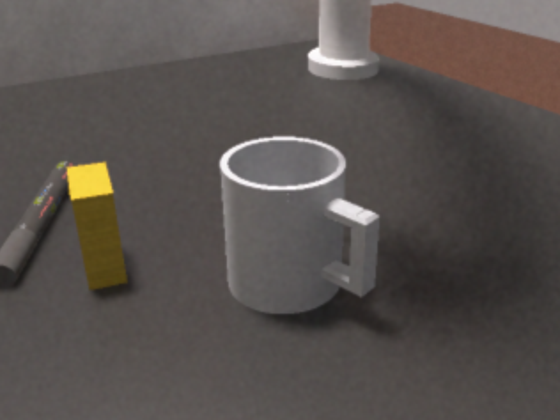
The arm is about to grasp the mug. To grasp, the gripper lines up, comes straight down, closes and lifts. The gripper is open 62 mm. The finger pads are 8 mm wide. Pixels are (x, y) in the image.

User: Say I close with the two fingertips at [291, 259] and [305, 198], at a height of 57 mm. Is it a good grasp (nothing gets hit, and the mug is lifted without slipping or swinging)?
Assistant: Yes
